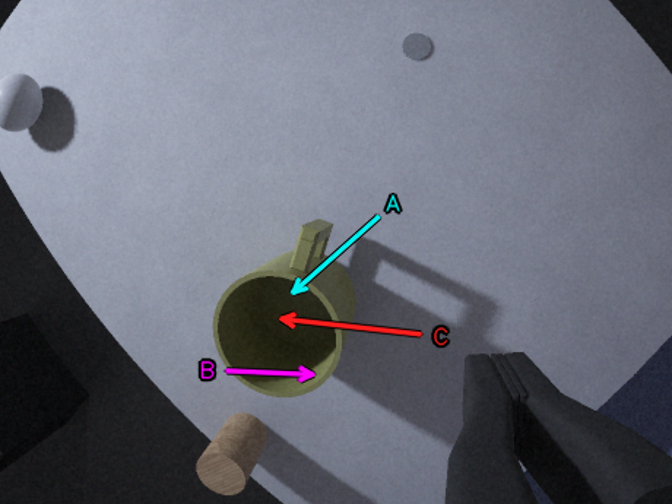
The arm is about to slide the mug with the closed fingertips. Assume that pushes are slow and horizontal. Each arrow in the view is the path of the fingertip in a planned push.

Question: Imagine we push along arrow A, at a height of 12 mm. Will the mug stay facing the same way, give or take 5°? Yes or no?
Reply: No
